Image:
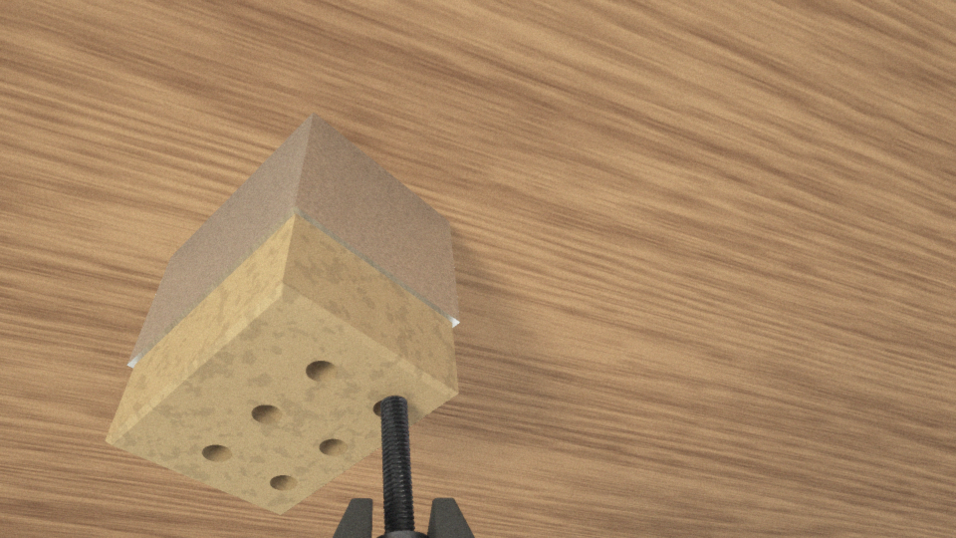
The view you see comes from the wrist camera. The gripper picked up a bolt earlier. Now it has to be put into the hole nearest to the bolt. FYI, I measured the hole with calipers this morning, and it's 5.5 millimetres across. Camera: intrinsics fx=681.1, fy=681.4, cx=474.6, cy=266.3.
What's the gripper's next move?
Swing the bolt's tail end 2° left and 7° toward the camera, pivoting on its tip. Move the bolt 1.1 mm left and 2.4 mm away from the camera. Then slide it straight in.
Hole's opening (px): (387, 408)
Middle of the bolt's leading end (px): (393, 402)
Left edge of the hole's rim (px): (372, 409)
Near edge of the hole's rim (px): (387, 399)
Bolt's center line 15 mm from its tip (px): (397, 479)
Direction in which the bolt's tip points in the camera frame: [-0.12, -0.72, 0.68]
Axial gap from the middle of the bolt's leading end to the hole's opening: 0.4 mm
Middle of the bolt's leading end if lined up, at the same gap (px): (387, 410)
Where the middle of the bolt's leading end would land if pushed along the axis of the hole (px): (393, 400)
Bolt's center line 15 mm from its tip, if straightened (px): (393, 473)
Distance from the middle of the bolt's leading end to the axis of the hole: 2.6 mm
